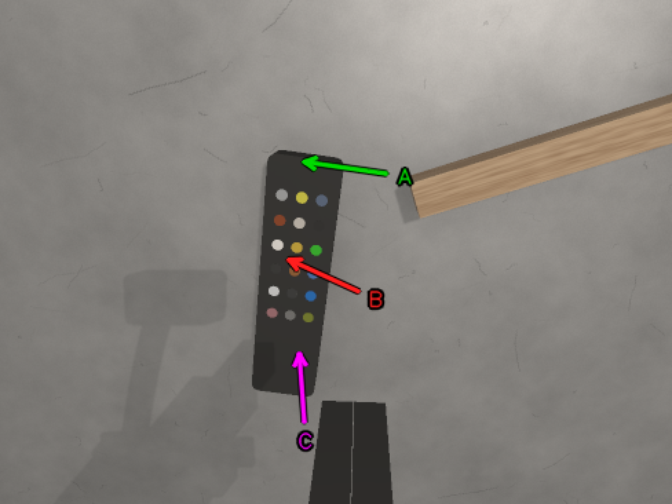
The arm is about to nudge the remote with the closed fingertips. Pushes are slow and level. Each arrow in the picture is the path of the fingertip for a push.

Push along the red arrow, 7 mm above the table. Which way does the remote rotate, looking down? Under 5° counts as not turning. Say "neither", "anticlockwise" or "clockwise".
anticlockwise
